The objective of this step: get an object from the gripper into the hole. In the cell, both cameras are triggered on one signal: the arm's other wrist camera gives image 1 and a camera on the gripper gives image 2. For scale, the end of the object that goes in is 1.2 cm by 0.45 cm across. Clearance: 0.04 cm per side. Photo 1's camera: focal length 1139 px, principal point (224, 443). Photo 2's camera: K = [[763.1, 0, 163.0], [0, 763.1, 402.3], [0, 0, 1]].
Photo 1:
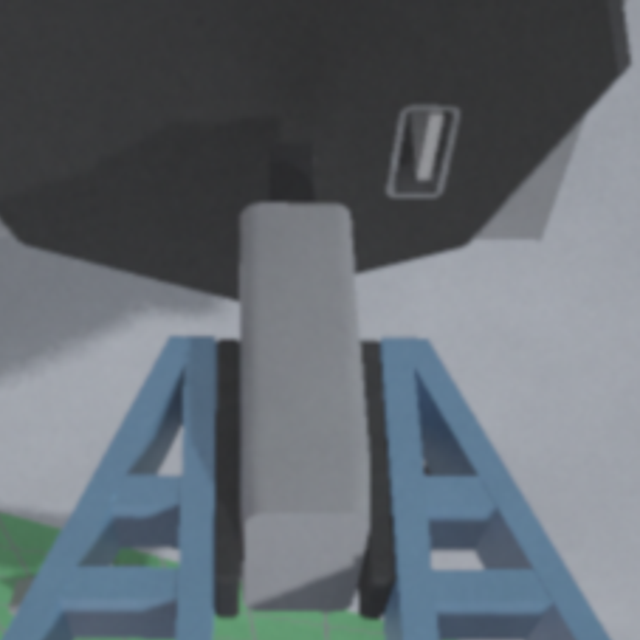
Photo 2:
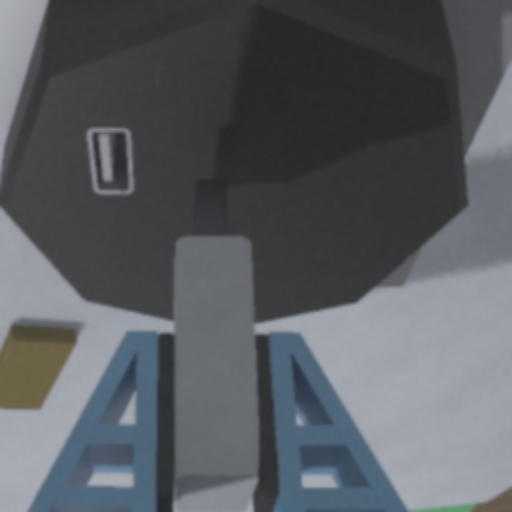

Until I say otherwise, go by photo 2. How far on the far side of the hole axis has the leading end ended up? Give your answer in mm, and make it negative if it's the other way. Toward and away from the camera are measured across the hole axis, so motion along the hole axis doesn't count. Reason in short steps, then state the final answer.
Photo 2: leading end at (209, 204), hole at (111, 162)
Photo 1: leading end at (288, 184), hole at (422, 153)
Let g be the gap along the axis, d the offset away from photo 2's camera, and s the offset to the right in photo 2
s ≈ 15.1 mm
In photo 2 it looks 5.0 mm out along the axis: 0.72 g + 0.69 d - 0.06 s = 5.0
In photo 1 it looks 1.0 mm out along the axis: 0.71 g - 0.68 d - 0.17 s = 1.0
Solving: g = 6.6 mm, d = 1.7 mm
=> 1.7
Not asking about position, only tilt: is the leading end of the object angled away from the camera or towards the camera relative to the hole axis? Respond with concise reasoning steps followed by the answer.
If it were straight, the object would be seen about 49° from end-on
It's seen about 52° from end-on
Its tail end leans 52 - 49 = 3° away from the camera, so its leading end points towards the camera
=> towards
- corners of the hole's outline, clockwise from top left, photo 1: (406, 110), (455, 110), (436, 194), (391, 194)
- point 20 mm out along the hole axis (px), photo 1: (438, 295)
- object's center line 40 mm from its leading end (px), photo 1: (300, 503)
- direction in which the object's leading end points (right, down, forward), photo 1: [0.01, -0.82, 0.57]
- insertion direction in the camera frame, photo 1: [0.01, -0.86, 0.52]
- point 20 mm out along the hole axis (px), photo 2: (106, 267)
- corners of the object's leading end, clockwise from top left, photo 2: (195, 178), (226, 178), (221, 227), (193, 227)
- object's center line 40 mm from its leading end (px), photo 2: (213, 450)
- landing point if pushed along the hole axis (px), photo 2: (208, 171)
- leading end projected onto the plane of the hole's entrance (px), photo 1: (287, 140)
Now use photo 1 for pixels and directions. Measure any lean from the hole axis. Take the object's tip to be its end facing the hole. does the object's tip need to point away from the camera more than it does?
no
